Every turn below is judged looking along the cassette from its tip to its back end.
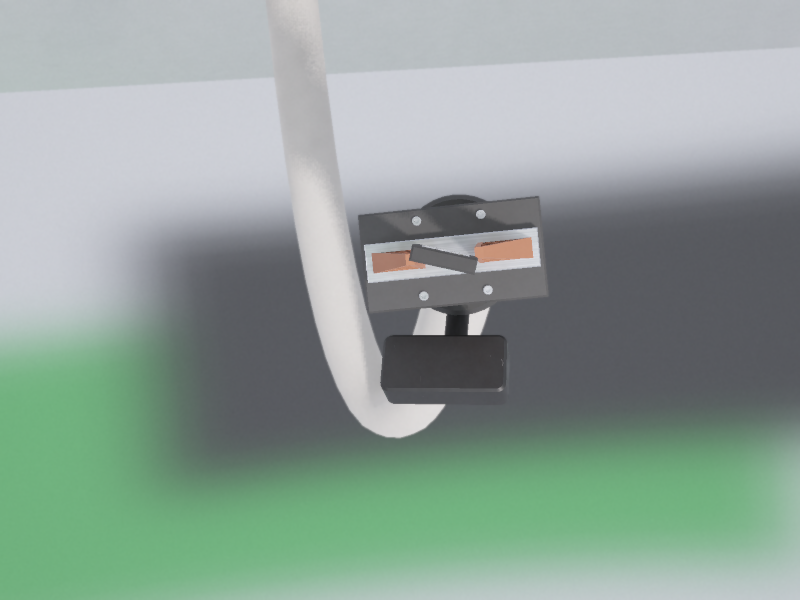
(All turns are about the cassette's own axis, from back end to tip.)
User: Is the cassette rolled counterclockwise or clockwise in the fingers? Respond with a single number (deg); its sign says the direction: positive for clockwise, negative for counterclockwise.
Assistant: 18

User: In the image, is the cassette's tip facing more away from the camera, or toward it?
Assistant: toward
